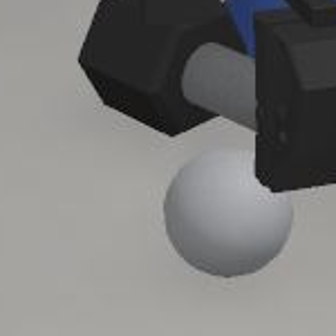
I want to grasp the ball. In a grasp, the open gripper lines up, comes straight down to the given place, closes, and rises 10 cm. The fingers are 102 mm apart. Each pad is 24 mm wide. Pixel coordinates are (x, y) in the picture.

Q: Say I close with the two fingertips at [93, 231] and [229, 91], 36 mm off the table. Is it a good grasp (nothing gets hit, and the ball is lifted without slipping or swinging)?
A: No
